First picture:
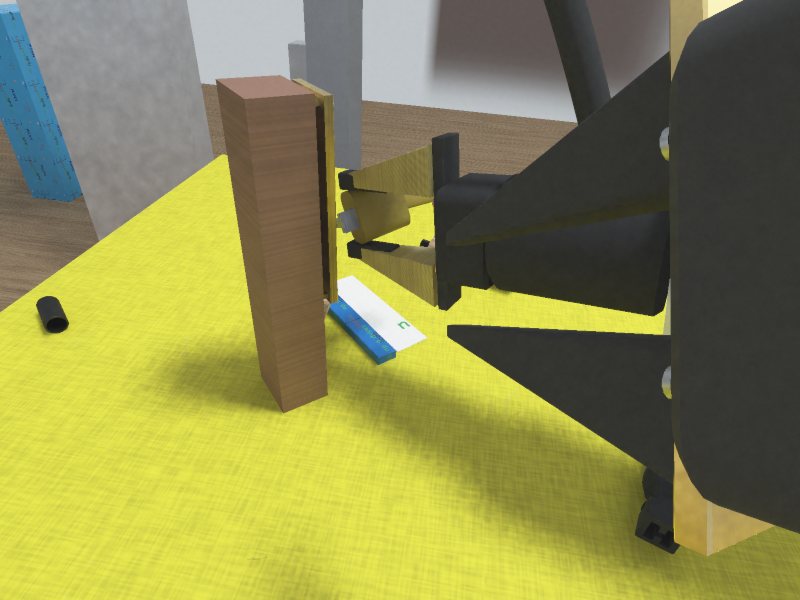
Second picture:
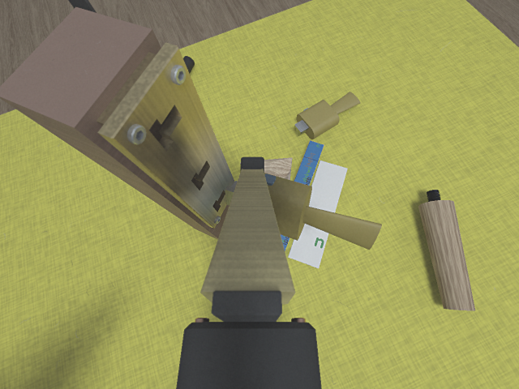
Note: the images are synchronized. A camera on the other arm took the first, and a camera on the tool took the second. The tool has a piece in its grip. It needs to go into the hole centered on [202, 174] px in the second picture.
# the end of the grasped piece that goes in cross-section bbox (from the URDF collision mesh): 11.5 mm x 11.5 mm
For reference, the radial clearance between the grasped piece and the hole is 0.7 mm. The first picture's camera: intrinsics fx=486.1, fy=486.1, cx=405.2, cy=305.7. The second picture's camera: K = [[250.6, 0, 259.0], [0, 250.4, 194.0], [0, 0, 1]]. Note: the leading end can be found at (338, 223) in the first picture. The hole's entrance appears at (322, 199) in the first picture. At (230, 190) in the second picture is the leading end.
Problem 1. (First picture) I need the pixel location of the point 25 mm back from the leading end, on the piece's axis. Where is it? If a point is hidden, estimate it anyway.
(375, 209)
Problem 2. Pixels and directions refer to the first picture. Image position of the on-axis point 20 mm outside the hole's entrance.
(355, 192)
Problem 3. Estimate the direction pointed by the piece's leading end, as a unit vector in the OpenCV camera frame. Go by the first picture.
[-0.80, 0.40, -0.44]
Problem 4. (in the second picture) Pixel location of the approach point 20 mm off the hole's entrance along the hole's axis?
(238, 189)
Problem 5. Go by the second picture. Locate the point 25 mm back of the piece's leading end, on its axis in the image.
(273, 204)
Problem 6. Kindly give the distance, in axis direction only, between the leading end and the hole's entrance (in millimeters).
10.5
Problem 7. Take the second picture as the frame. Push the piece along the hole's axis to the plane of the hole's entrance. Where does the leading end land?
(214, 183)
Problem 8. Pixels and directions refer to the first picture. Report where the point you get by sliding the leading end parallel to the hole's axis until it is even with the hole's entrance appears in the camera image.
(321, 227)
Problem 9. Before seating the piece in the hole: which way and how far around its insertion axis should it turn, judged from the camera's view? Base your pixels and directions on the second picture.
counterclockwise 25°
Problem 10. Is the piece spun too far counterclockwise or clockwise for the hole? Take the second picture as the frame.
Clockwise
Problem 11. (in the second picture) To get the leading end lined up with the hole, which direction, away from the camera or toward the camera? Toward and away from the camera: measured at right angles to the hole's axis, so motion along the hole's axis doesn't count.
toward
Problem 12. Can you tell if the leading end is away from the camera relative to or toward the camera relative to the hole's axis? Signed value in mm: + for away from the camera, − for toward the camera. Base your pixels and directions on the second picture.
18.2
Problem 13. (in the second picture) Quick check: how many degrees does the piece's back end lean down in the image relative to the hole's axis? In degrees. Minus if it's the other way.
-4
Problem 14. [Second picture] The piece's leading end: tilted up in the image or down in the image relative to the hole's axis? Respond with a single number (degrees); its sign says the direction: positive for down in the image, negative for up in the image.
4
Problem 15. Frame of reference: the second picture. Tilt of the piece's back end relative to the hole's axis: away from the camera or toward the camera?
toward
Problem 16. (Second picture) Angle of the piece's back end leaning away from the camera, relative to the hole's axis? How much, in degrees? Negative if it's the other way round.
-6
